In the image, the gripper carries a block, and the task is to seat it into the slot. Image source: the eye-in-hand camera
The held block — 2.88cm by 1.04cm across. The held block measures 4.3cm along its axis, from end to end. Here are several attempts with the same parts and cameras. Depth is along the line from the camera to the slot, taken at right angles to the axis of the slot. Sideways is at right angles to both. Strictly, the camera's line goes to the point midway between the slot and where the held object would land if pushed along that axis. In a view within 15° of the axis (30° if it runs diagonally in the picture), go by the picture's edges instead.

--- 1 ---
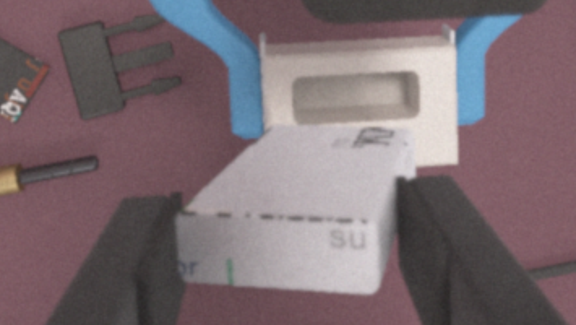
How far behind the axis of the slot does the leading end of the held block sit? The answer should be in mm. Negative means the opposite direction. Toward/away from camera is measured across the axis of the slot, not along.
0.6
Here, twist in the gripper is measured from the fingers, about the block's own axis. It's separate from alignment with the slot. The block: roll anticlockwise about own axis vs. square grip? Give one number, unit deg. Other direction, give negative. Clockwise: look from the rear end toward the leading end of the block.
0
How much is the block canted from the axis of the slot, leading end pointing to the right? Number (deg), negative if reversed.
17
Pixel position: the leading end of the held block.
(340, 151)
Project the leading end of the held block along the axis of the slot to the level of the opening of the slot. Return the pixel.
(329, 111)

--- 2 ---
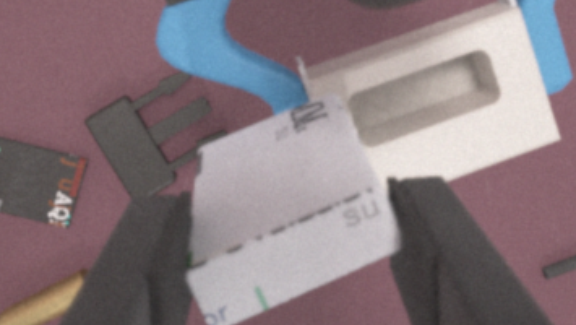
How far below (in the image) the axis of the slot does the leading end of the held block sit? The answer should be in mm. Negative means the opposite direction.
7.4
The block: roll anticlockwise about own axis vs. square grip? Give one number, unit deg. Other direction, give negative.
19
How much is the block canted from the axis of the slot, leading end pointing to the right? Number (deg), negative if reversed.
-4
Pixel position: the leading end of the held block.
(276, 142)
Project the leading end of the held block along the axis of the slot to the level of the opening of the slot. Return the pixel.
(276, 139)

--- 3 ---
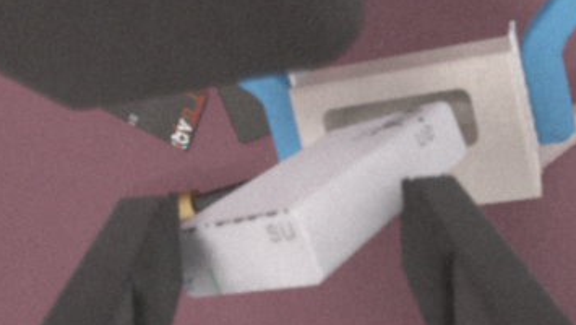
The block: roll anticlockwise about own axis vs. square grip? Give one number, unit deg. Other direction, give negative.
25
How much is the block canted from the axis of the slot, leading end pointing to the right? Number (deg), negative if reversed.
16
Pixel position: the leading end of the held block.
(394, 142)
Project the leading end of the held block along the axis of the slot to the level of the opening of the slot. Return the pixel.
(401, 128)

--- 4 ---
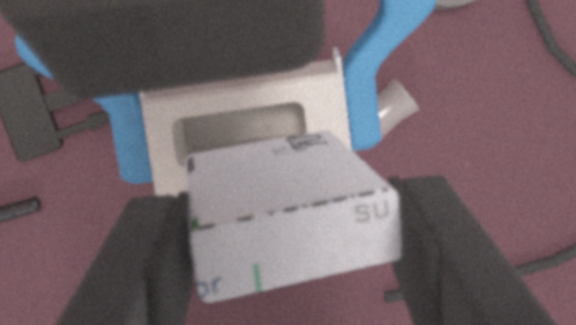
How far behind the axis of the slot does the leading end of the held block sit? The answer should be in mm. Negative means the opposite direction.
-1.5
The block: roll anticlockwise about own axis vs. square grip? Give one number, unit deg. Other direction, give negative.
5
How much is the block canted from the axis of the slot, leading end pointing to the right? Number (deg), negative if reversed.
-7
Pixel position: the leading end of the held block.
(263, 167)
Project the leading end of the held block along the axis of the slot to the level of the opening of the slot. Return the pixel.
(264, 129)

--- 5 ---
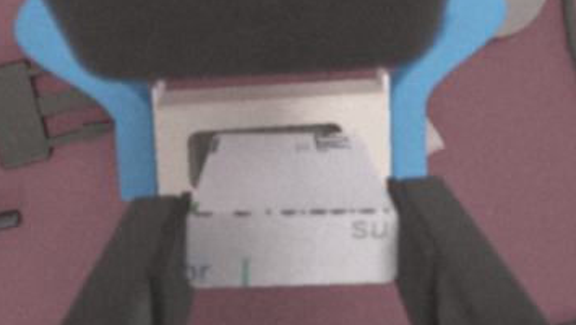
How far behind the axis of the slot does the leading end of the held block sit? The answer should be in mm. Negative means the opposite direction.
0.7
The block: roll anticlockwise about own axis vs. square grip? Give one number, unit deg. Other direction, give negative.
-3
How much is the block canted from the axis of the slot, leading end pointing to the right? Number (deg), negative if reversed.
0
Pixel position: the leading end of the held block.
(287, 160)
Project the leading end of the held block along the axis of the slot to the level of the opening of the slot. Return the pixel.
(287, 159)

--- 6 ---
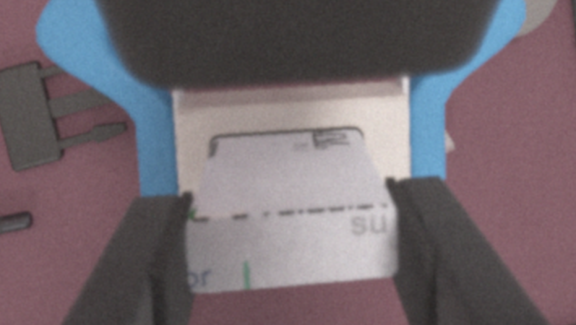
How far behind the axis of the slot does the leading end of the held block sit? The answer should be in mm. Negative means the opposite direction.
0.0
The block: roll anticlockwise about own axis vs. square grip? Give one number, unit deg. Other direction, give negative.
0
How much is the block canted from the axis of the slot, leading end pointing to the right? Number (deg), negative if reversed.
0
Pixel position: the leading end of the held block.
(287, 160)
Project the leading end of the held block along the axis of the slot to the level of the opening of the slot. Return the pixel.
(287, 159)

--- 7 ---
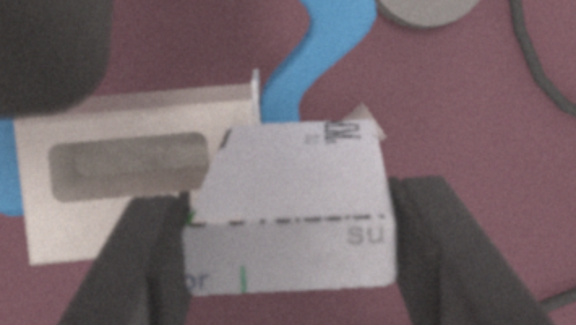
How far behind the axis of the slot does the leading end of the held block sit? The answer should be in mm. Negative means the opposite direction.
-14.3
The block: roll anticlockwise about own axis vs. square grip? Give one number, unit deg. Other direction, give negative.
0
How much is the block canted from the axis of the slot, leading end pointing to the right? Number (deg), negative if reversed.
2
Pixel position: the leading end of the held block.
(301, 147)
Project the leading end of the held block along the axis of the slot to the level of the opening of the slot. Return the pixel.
(301, 145)

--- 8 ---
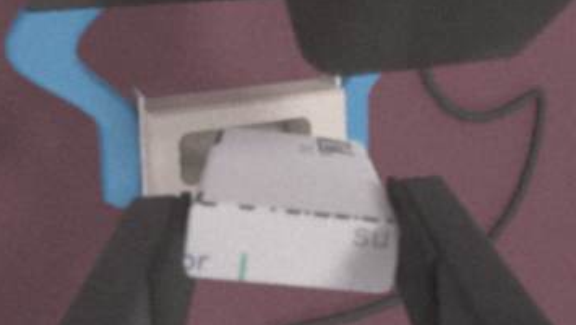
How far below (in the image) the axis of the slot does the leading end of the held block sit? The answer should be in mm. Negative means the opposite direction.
-3.4
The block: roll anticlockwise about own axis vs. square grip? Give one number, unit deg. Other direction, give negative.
-10
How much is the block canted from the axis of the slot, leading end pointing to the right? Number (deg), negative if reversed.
18
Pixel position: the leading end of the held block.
(287, 160)
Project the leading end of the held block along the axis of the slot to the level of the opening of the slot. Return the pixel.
(253, 134)
